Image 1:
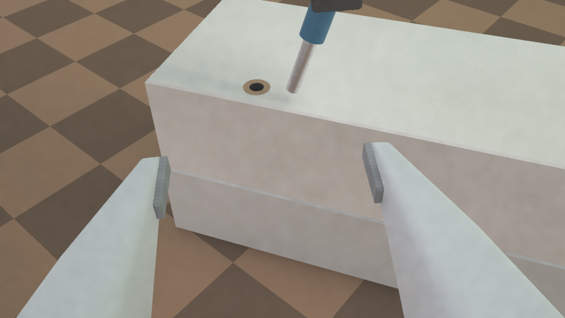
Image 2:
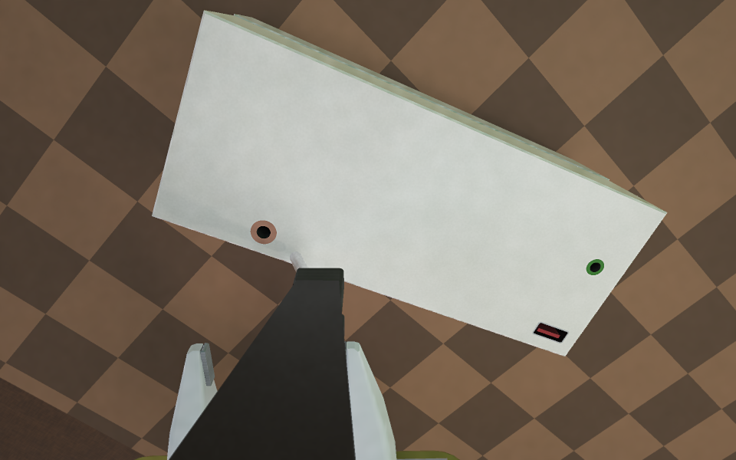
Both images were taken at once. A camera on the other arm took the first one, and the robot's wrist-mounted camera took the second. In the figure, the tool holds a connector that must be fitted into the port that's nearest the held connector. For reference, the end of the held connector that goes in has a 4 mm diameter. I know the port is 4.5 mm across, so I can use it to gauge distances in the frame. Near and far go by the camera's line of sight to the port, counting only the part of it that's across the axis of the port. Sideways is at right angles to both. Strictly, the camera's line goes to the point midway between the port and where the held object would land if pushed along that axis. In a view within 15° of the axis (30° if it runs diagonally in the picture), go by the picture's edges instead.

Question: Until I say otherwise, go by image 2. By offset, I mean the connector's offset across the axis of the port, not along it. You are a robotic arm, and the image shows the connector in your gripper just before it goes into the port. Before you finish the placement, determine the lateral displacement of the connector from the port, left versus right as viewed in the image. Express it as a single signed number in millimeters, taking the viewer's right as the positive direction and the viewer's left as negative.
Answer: +12 mm
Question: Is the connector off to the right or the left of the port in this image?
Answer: The right
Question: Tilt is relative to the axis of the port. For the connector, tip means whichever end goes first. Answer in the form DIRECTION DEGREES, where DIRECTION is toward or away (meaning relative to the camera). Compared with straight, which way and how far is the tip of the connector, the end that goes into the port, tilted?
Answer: away 7.8
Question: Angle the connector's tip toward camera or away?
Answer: toward
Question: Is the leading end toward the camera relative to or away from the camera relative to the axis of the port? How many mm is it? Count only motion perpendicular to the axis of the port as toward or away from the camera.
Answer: away, 4 mm
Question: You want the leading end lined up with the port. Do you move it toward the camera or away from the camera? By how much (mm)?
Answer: toward, 4 mm
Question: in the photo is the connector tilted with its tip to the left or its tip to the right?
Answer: left
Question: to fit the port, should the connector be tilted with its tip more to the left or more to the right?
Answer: right
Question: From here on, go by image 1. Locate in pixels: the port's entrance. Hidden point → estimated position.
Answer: [256, 87]
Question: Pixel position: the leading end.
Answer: [291, 91]
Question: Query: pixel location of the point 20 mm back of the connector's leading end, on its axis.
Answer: [314, 30]
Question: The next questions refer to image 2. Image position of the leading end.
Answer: [295, 256]
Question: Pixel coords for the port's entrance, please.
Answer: [263, 232]
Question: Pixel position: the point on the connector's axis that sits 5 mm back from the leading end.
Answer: [298, 262]
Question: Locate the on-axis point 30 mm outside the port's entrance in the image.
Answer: [245, 276]
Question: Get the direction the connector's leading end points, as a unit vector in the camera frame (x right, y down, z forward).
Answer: [-0.34, -0.34, 0.87]
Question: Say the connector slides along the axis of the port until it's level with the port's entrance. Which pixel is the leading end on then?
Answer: [296, 252]
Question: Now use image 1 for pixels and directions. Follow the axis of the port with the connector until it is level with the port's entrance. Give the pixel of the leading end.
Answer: [291, 100]
